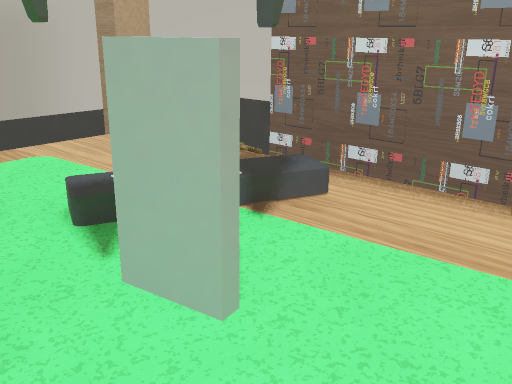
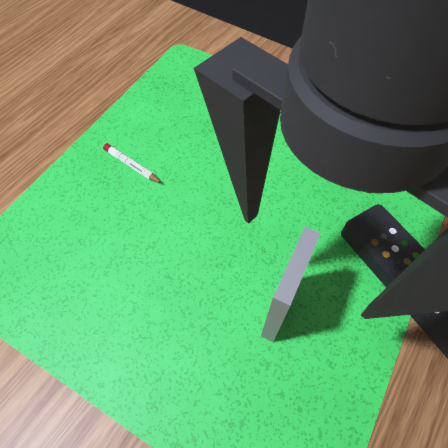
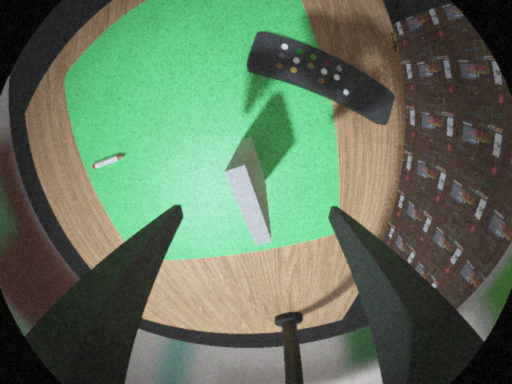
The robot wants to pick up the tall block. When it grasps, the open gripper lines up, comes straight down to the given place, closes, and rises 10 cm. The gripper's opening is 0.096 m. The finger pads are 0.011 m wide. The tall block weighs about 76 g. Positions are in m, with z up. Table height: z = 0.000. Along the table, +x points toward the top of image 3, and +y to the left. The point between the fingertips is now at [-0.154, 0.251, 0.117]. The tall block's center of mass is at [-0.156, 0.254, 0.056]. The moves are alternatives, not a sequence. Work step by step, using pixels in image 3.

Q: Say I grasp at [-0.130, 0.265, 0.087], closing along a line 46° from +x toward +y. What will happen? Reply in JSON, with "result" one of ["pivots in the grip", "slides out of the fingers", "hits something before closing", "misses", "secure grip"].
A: Open fingertips: [187, 117] and [282, 200]
Their height above the table: 0.087 m
Way in: clear.
The fingers overlap it by 0.026 m from their tips.
They meet a corner or a slope.
That's too steep for friction to hold.
Answer: {"result": "slides out of the fingers"}

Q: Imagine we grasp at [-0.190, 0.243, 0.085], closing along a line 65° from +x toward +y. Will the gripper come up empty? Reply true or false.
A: Open fingertips: [213, 206] and [308, 241]
Their height above the table: 0.085 m
Way in: clear.
The fingers overlap it by 0.027 m from their tips.
They only catch its edge, so the first finger pushes it aside.
Answer: true
